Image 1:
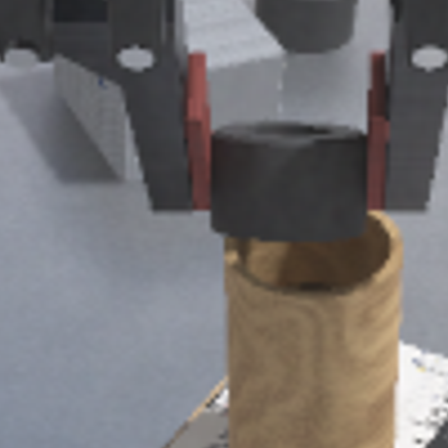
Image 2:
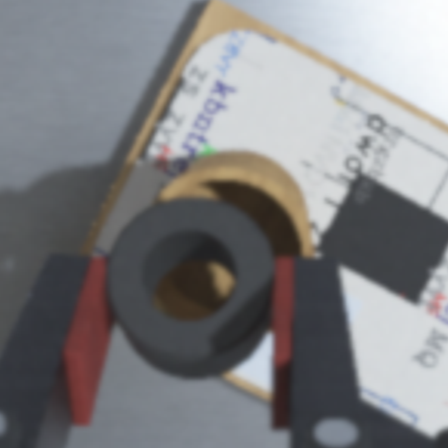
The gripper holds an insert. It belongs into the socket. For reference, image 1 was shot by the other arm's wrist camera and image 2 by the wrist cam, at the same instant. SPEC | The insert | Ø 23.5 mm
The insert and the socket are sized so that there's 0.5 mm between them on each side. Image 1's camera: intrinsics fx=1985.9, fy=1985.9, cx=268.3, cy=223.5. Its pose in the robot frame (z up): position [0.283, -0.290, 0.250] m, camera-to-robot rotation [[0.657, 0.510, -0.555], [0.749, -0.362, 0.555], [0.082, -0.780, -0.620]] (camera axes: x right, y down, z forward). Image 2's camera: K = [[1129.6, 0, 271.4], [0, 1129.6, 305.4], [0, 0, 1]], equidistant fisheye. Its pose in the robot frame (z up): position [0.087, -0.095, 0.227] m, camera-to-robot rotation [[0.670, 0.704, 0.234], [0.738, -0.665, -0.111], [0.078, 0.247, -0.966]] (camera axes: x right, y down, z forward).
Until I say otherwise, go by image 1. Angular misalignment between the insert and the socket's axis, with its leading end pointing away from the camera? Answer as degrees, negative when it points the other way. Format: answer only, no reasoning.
-26
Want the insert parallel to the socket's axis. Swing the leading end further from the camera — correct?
yes
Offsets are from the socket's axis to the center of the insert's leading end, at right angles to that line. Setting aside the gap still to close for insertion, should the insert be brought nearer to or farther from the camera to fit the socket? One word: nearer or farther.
farther
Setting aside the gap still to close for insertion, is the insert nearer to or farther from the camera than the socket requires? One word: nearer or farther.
nearer
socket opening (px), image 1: (313, 243)
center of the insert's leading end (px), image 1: (288, 228)
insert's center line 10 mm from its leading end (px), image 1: (289, 163)
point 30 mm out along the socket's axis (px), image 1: (314, 78)
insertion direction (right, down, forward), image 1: [0.01, 0.81, 0.58]
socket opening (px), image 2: (224, 257)
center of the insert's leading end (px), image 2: (196, 302)
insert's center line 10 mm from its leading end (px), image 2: (191, 284)
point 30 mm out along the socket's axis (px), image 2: (211, 295)
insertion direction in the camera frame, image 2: [0.01, -0.20, 0.98]
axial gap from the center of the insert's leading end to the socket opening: 7 mm
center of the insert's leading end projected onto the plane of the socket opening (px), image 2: (199, 293)
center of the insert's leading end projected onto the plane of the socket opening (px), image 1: (288, 265)
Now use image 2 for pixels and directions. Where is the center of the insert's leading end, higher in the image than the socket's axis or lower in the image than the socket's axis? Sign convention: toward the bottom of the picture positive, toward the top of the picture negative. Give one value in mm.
6
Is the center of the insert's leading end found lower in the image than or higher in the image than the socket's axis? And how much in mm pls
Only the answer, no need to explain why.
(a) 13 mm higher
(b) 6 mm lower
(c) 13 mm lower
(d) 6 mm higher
b
